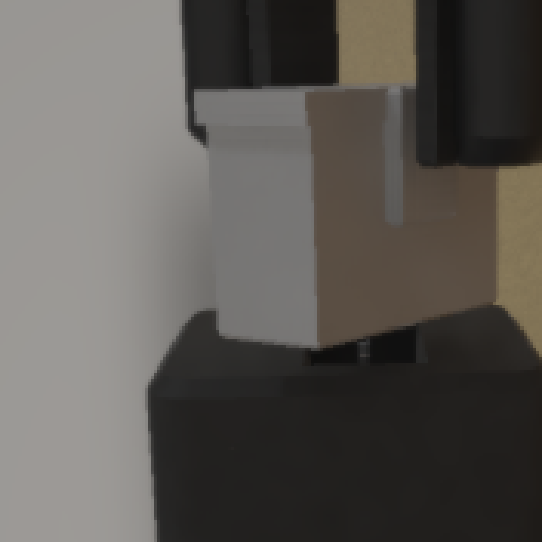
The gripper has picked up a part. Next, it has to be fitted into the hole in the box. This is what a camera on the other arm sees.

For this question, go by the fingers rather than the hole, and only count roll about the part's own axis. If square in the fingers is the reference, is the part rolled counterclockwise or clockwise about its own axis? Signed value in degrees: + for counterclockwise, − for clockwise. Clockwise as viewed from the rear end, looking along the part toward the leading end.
-7

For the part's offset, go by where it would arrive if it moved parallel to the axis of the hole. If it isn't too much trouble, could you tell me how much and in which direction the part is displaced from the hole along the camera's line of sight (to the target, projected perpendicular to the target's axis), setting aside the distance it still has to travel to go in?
11 mm toward the camera

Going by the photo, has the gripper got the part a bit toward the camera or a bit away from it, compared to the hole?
A bit toward the camera, 11 mm.

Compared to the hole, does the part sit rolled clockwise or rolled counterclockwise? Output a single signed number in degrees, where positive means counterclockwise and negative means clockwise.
-38

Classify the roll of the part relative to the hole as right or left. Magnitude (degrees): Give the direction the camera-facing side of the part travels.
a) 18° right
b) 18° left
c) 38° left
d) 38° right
c

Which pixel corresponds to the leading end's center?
(365, 320)

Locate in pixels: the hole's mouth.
(363, 337)

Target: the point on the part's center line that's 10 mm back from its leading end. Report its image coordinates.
(362, 173)

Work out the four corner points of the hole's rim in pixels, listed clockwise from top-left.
(308, 315), (415, 312), (428, 363), (302, 365)

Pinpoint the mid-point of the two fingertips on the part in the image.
(376, 161)

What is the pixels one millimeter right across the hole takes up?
12.9

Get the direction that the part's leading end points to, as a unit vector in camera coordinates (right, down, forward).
[0.01, 0.95, 0.32]

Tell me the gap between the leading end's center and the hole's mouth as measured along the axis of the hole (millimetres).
3

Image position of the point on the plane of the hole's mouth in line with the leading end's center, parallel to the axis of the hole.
(366, 365)

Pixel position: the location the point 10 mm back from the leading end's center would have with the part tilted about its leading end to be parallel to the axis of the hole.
(362, 173)
